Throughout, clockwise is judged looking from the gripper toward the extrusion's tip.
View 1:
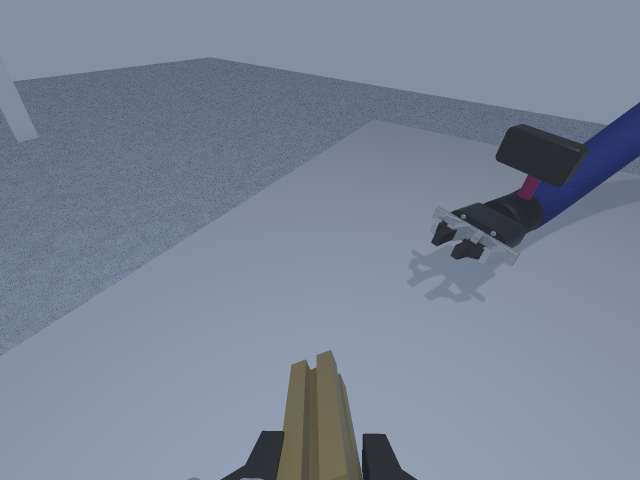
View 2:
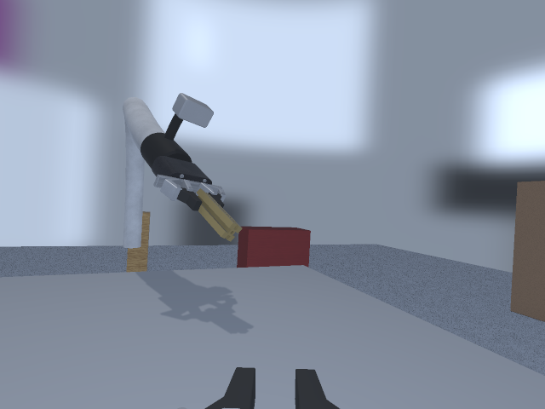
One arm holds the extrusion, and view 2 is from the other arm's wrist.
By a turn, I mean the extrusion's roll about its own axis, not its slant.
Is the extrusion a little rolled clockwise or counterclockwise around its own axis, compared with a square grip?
Counterclockwise
